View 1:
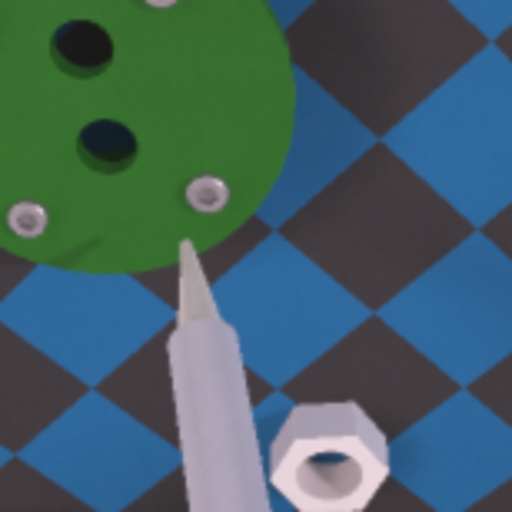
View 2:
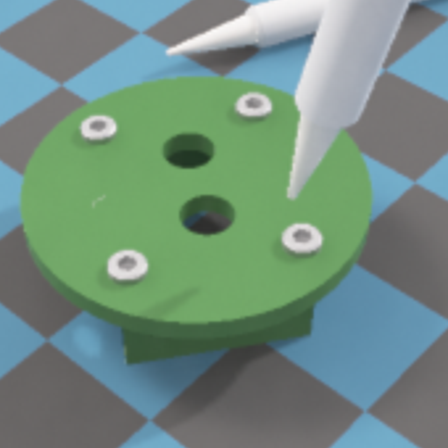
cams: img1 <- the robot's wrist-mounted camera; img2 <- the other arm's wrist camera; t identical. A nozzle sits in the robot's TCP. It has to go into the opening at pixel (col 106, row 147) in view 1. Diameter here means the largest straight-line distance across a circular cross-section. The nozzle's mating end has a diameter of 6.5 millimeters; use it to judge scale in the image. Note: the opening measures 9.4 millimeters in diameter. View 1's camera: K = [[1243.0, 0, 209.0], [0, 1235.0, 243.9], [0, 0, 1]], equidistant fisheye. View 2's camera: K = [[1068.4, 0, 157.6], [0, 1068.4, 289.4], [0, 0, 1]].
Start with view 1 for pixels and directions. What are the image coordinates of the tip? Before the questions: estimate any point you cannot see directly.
x=186, y=243
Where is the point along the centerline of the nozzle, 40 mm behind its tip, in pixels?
x=221, y=455
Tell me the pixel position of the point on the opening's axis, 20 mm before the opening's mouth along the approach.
x=87, y=215
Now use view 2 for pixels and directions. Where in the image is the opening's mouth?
x=207, y=214
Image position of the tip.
x=292, y=196
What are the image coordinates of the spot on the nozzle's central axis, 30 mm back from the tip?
x=348, y=52
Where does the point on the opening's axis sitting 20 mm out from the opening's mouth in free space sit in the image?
x=206, y=121
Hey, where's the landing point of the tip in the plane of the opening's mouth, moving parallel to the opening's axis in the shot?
x=287, y=252
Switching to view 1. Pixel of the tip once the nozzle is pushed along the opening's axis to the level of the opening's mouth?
x=192, y=199
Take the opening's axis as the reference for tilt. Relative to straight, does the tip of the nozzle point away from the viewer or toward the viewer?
toward
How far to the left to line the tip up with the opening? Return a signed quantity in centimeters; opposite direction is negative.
1.4
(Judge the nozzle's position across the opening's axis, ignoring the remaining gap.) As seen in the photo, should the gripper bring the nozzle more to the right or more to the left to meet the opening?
It should bring it more to the left.
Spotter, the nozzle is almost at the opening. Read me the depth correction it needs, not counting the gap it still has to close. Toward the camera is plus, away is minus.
+6 mm
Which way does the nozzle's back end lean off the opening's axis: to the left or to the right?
right
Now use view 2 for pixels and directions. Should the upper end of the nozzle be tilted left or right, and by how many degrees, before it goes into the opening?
Left, 10 degrees
